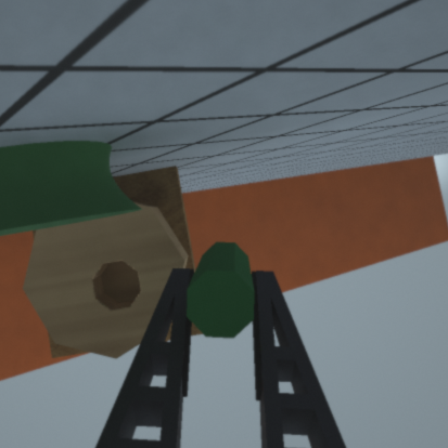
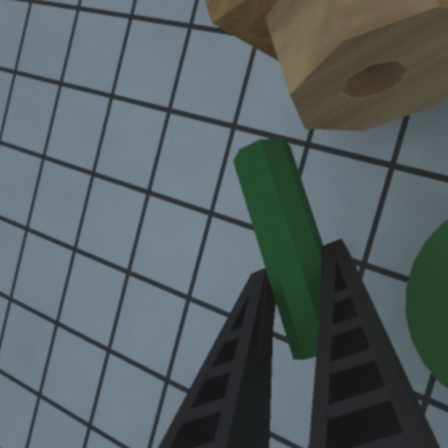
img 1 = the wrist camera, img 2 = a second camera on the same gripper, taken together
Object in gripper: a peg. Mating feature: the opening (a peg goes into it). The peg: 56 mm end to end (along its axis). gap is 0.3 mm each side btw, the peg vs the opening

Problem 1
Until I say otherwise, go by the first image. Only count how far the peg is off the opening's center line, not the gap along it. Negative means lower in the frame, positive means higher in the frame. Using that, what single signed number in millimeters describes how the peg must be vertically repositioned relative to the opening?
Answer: -7.2 mm

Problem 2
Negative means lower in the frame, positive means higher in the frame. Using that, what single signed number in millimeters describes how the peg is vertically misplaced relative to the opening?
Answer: +7.2 mm

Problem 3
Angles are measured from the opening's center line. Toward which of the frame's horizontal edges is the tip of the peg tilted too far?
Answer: Toward the top edge

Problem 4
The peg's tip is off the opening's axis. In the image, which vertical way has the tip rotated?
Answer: Up

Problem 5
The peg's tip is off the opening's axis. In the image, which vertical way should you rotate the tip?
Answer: Down

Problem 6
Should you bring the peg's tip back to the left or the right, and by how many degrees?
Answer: The left, 2°

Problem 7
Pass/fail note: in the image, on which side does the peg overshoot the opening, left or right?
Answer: Right
